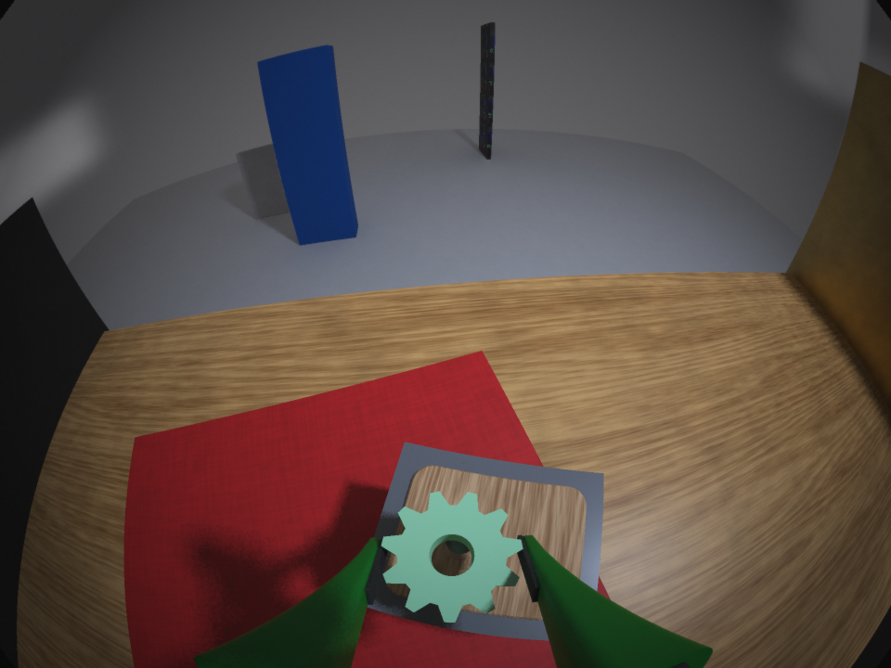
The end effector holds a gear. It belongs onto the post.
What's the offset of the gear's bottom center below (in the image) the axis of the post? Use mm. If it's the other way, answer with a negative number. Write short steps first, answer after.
Bottom at [451, 558], post at [460, 539]
Gap along the axis ≈ 2.1 mm
Pushed straight on, it lands at [451, 559]
Its miss has a component of 19.8 px toward the bottom of the picture
Scale that way ≈ 2.41 px/mm
Offset = 19.8 / 2.41 = 8.2 mm
Final answer: +8.2
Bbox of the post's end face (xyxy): [450, 530, 470, 548]
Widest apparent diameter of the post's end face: 20 px
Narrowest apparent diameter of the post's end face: 18 px
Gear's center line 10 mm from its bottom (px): [451, 556]
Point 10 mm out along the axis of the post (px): [461, 535]
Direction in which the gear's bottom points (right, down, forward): [0.01, 0.68, 0.73]
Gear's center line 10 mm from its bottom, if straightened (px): [451, 556]
